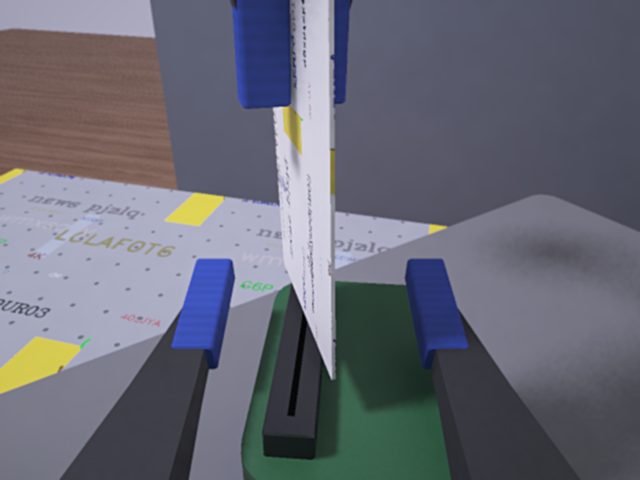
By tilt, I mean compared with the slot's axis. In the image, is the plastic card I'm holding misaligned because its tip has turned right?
Yes
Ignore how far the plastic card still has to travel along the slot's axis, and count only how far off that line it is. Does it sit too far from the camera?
Yes.
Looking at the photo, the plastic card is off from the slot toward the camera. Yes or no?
No
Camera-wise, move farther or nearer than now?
Nearer
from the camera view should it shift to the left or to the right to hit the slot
to the left
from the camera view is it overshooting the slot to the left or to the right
to the right
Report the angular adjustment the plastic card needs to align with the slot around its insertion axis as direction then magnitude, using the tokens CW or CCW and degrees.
CW 20
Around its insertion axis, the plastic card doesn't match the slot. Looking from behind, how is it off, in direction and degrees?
Counter-clockwise by 20°
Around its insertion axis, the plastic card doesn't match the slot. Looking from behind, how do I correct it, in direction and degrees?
Clockwise by 20°
